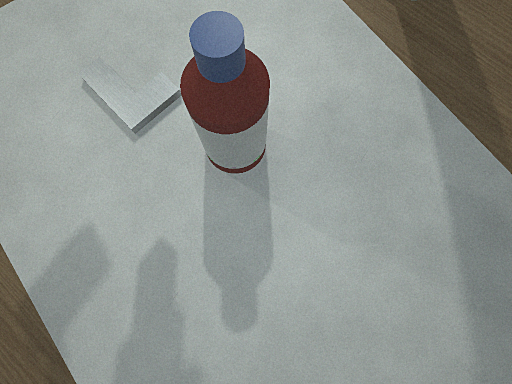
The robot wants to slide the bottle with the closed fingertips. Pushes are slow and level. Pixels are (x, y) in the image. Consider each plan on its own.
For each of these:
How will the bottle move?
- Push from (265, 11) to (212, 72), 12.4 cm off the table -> It starts to tip over.
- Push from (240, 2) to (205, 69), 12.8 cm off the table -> It starts to tip over.
